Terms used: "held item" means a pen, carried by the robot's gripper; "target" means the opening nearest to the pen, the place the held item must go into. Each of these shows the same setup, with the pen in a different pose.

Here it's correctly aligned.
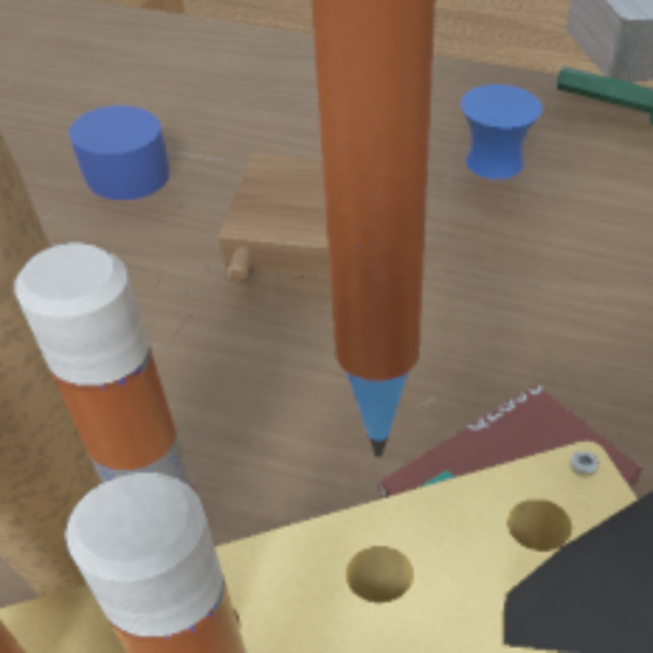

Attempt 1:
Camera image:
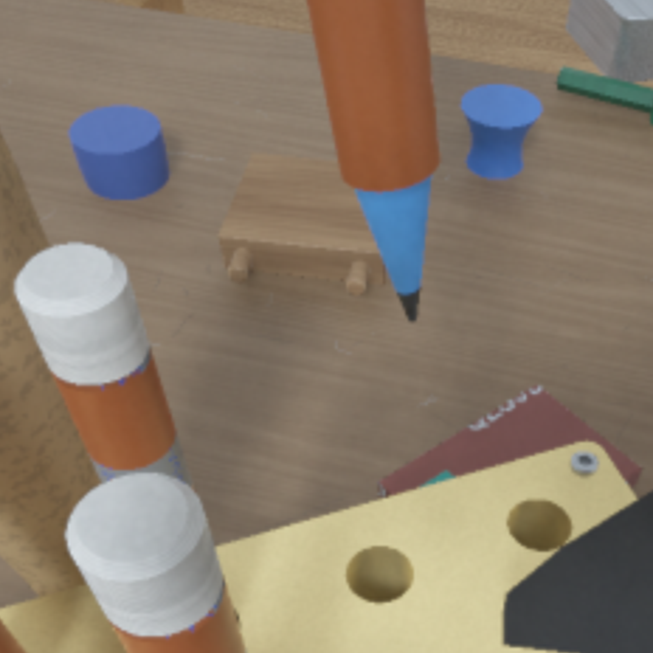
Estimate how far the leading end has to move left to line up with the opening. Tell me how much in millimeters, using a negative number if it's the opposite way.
4.1
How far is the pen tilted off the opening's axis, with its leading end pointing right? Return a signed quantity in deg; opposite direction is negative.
9
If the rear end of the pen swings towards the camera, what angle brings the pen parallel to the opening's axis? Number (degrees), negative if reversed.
3
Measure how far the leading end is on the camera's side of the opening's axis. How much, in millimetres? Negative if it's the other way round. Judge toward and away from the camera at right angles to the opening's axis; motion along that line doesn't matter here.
-2.6

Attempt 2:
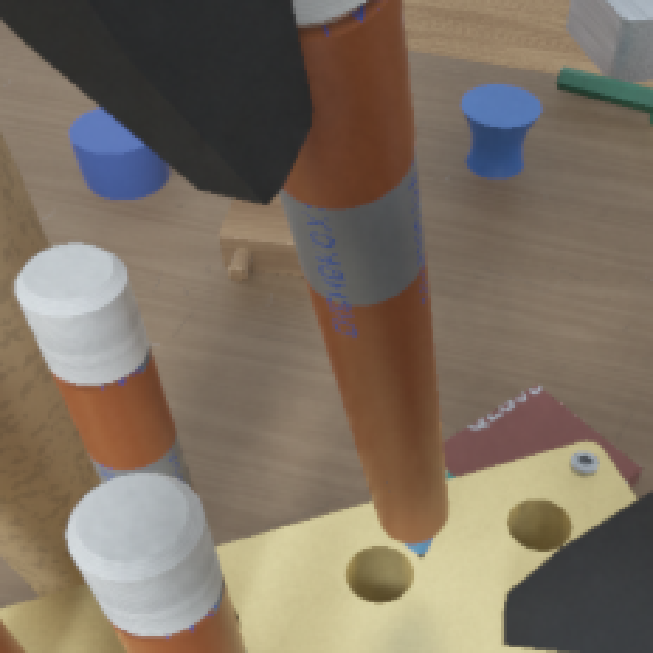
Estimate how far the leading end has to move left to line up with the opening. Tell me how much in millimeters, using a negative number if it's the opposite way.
6.8
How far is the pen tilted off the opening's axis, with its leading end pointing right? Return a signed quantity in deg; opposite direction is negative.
6
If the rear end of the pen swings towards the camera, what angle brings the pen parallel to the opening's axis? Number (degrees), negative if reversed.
-14
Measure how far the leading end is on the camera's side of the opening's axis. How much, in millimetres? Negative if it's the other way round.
0.7
